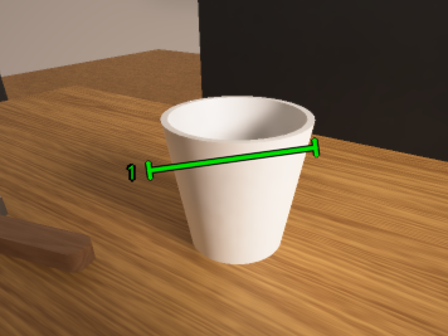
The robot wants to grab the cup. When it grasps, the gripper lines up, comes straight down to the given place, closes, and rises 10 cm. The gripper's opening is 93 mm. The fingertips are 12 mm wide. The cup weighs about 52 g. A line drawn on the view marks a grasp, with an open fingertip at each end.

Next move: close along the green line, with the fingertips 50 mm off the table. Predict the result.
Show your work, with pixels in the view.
Open fingertips: [149, 170] and [315, 147]
Way in: clear.
The fingers overlap it by 23 mm from their tips.
Width at the pads: 75 mm
Once gripped, the pads press on it head-on.
Weight: about 52 g
Center of mass: [236, 185], 3 mm horizontally from the middle of where it's gripped
The pads can hold that.
Answer: It's held firmly, and lifts cleanly.
